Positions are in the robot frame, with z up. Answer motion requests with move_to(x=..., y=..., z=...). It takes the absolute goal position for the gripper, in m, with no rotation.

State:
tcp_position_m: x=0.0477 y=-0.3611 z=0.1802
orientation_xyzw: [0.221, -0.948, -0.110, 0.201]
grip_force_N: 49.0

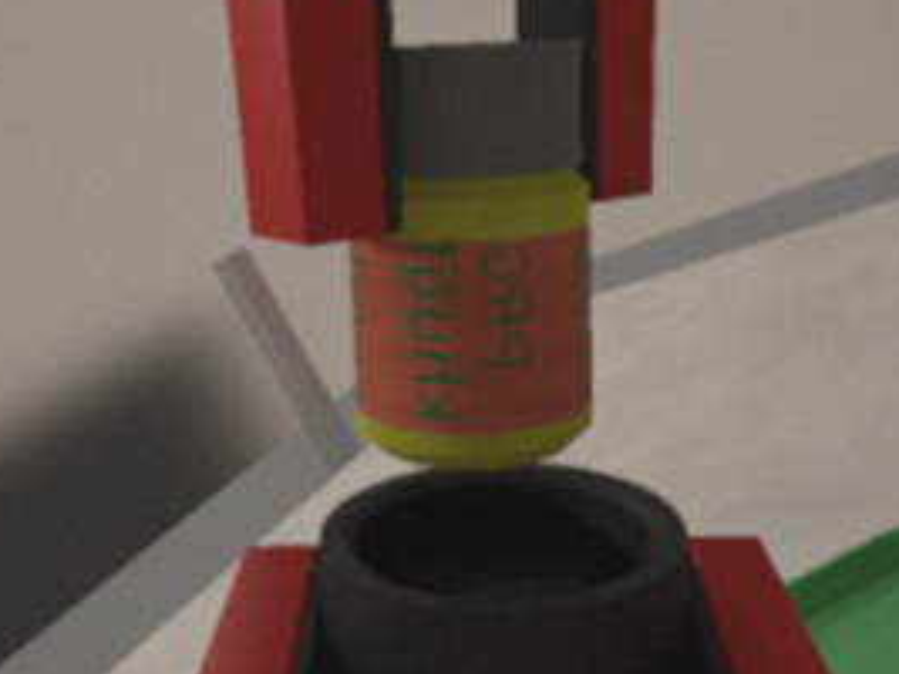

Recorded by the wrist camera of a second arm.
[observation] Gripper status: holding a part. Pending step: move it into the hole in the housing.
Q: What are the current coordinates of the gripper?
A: x=0.0477 y=-0.3611 z=0.1802
